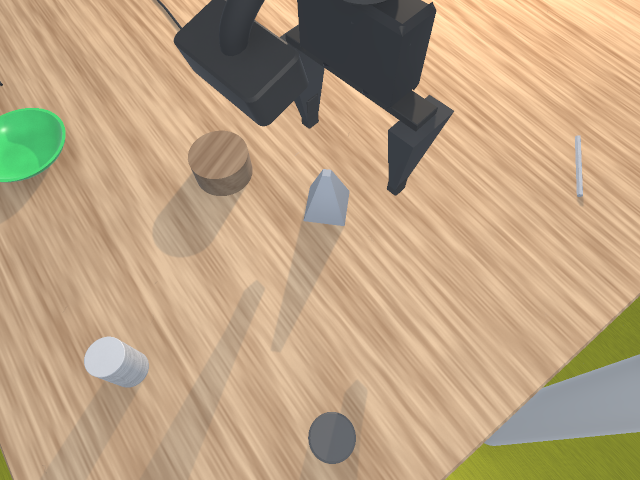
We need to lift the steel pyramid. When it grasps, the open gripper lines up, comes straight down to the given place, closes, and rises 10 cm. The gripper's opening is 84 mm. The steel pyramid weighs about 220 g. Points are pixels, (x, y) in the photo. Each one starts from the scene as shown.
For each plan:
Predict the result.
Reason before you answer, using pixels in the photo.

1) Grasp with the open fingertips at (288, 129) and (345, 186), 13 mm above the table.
Way in: a finger hits the steel pyramid at (341, 182).
Answer: A finger hits the steel pyramid on the way in.

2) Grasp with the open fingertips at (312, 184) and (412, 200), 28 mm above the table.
Way in: clear.
The fingers overlap it by 23 mm from their tips.
Width at the pads: 19 mm
Once gripped, the pads press on it about 15° from head-on.
Weight: about 220 g
Center of mass: (326, 196), 2 mm horizontally from the middle of where it's gripped
The pads can hold that.
Answer: It's held firmly, and lifts cleanly.

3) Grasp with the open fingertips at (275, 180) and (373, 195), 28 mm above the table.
Way in: clear.
The fingers overlap it by 23 mm from their tips.
Width at the pads: 19 mm
Once gripped, the pads press on it about 15° from head-on.
Weight: about 220 g
Center of mass: (326, 196), 1 mm horizontally from the middle of where it's gripped
The pads can hold that.
Answer: It's held firmly, and lifts cleanly.
